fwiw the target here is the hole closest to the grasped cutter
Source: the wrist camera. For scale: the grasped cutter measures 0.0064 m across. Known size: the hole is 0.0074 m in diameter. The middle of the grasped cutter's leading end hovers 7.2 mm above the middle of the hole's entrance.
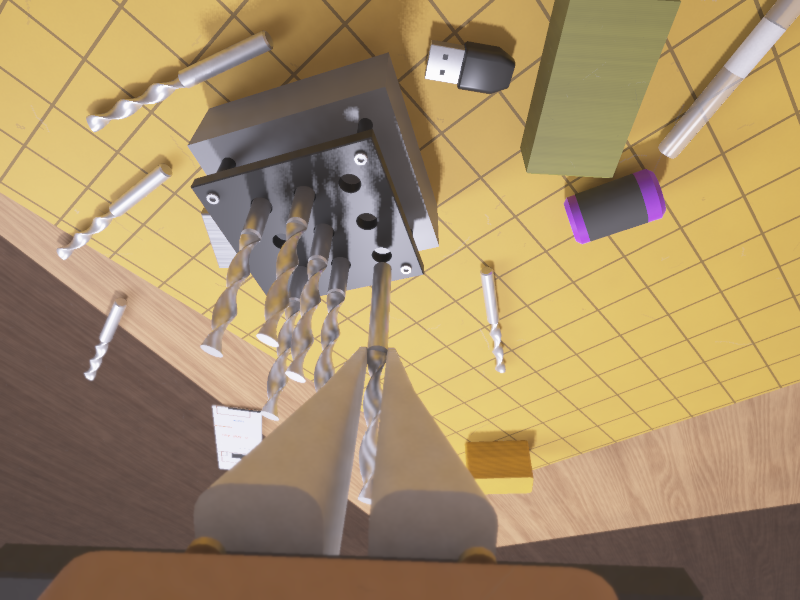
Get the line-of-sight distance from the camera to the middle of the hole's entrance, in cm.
19.4 cm
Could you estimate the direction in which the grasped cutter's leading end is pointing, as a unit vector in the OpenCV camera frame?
[0.02, -0.75, 0.66]
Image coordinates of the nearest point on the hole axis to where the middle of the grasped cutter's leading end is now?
(380, 268)
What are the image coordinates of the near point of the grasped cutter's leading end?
(383, 262)
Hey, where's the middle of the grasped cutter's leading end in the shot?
(382, 267)
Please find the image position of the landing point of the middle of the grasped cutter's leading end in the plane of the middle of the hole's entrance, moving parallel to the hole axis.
(383, 253)
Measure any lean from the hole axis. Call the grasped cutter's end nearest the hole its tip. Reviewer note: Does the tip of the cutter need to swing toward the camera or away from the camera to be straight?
The tip needs to swing 3° away from the camera.
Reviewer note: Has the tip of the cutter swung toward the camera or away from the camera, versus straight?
The tip has swung 3° toward the camera.
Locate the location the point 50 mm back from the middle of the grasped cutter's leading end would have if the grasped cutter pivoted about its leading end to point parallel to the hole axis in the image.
(374, 384)
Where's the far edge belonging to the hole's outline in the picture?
(381, 262)
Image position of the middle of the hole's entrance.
(381, 255)
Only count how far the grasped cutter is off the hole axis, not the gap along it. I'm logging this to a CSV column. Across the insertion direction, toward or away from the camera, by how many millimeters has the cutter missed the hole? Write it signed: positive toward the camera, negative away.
1
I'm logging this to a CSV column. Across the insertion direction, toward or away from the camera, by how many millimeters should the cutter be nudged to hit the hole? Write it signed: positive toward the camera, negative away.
-1
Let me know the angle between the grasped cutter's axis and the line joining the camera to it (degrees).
45°
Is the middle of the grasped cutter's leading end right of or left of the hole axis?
Right
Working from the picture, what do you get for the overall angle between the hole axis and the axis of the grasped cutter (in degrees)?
3°
